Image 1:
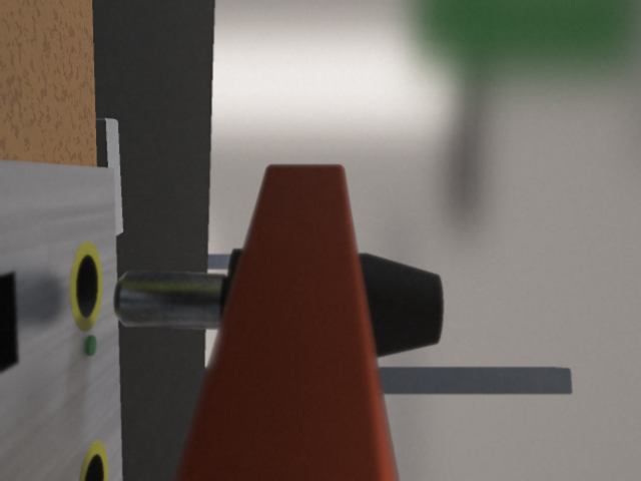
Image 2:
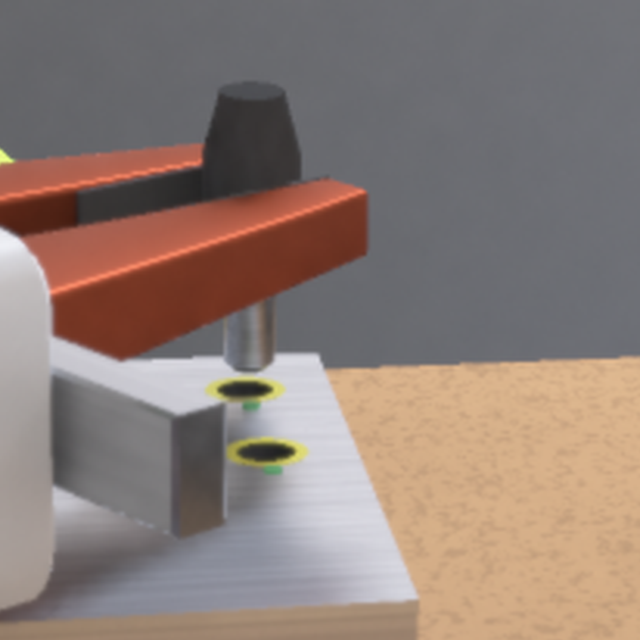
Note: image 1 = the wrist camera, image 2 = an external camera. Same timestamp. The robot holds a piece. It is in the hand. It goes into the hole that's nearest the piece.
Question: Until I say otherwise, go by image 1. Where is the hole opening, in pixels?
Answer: [87, 286]

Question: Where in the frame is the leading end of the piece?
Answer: [119, 298]

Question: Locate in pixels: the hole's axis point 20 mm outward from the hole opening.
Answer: [292, 286]

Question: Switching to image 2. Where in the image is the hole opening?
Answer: [245, 389]

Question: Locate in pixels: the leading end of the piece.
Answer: [248, 366]

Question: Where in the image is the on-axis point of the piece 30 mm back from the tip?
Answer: [252, 100]

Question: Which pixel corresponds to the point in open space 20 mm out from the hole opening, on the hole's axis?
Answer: [245, 213]

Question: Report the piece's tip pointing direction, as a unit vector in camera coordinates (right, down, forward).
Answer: [-0.06, 0.95, 0.31]

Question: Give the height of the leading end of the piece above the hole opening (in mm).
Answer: 3.0 mm

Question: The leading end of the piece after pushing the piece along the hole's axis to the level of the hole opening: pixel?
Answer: [248, 393]

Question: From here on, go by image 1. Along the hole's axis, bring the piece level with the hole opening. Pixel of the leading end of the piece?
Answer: [88, 298]

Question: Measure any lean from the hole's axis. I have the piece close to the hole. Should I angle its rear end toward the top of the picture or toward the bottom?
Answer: Top

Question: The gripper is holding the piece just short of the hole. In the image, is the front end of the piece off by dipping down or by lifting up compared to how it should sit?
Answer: up

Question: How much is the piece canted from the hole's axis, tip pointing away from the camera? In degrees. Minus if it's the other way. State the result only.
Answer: -1
